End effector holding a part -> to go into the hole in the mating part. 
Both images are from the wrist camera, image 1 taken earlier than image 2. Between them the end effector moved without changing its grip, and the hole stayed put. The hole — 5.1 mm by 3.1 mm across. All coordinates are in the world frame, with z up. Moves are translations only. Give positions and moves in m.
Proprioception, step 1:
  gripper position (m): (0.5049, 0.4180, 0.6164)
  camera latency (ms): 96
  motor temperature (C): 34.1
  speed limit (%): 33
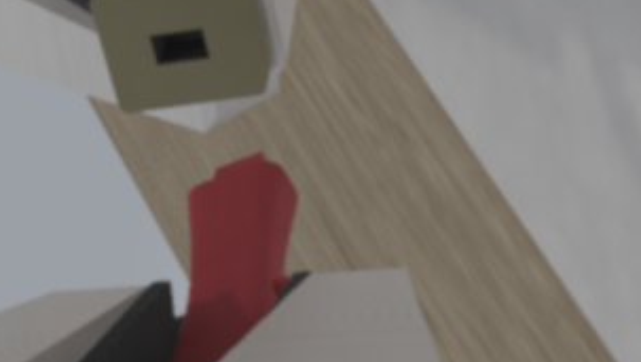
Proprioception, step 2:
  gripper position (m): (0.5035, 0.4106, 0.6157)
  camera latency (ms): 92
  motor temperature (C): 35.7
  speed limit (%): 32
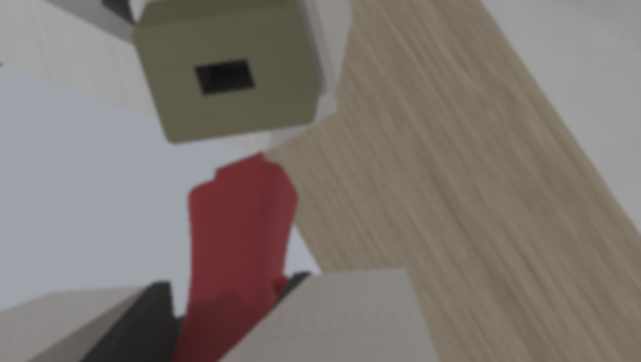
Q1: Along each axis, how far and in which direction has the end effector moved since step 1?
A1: (-0.0014, -0.0074, -0.0007)
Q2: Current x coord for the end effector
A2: 0.5035
